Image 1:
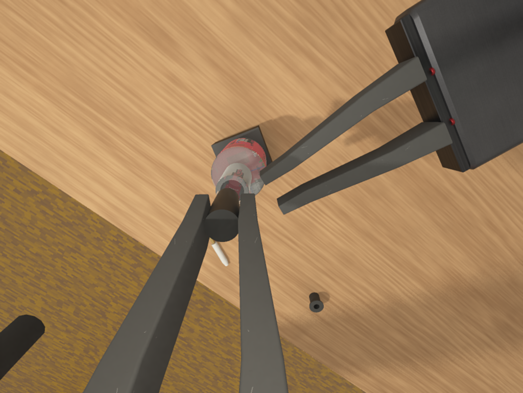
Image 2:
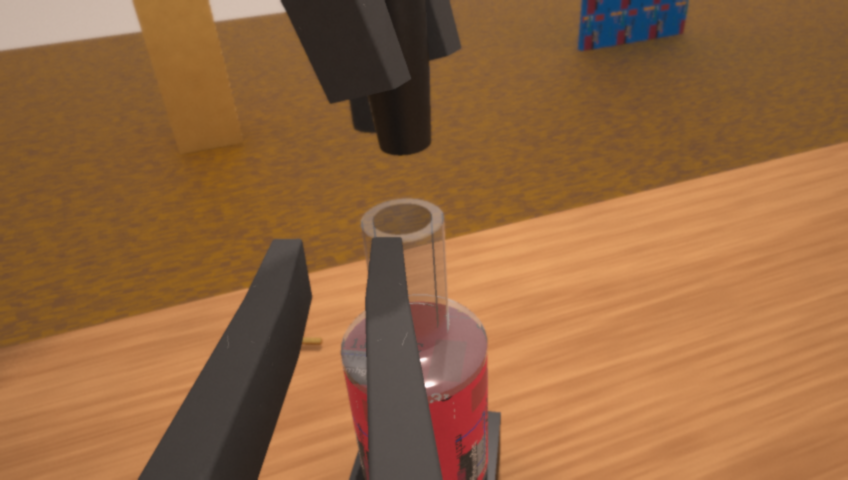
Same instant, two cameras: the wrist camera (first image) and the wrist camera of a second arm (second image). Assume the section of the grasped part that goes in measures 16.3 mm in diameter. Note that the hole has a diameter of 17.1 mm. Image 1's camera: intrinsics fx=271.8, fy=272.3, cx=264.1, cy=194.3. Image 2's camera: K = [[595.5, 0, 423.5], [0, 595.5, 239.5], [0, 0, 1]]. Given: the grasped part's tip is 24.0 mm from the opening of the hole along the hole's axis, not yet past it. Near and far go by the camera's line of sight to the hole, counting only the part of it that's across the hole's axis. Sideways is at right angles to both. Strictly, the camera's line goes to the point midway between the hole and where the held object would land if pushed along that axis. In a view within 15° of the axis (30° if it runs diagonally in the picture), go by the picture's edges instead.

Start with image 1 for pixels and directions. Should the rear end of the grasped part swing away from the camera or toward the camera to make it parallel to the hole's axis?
away
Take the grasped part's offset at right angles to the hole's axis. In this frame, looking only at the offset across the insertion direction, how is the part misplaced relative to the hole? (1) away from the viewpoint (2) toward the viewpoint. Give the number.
2
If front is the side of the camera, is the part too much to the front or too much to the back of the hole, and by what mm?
Too much to the front, 3.2 mm.
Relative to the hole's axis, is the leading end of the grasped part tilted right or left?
left
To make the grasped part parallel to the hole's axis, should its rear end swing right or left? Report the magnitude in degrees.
left, 3.6°
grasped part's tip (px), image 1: [227, 198]
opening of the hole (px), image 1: [232, 191]
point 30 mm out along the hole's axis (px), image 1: [226, 207]
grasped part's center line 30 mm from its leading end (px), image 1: [223, 217]
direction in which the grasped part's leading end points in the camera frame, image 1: [-0.06, -0.32, 0.94]
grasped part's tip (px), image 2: [405, 142]
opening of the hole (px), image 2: [402, 218]
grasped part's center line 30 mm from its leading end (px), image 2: [390, 26]
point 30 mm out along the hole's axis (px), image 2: [392, 119]
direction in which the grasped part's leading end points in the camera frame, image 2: [0.10, 0.80, 0.60]
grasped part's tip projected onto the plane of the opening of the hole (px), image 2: [411, 221]
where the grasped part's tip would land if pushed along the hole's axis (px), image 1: [232, 187]
